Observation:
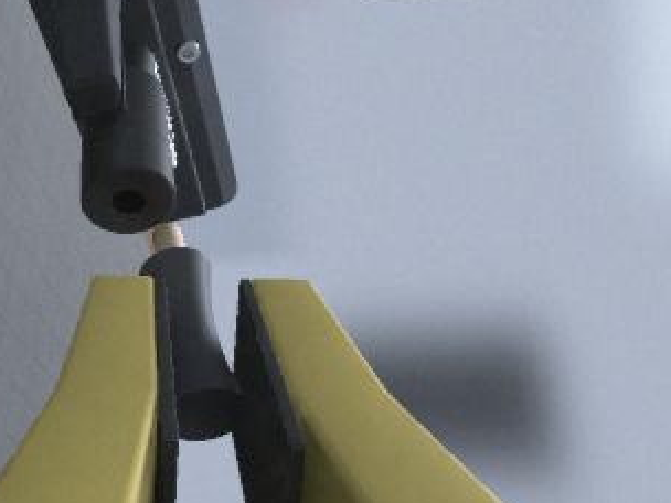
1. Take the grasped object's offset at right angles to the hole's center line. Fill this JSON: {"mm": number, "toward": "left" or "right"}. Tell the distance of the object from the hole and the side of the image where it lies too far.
{"mm": 5, "toward": "right"}
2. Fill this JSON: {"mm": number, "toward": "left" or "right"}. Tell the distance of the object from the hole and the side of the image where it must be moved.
{"mm": 5, "toward": "left"}
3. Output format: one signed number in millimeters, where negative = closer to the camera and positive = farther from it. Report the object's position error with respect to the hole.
6
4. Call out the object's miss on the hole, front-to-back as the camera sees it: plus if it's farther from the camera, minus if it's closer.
+6 mm
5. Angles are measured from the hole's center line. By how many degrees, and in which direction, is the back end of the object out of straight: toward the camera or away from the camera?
3.7°, toward the camera
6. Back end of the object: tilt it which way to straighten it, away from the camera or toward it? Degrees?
Away from the camera, 3.7°
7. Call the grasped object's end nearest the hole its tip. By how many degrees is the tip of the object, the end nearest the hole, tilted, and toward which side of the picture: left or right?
4.6° to the left
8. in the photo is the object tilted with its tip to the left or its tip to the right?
left
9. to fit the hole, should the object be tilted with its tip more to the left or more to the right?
right
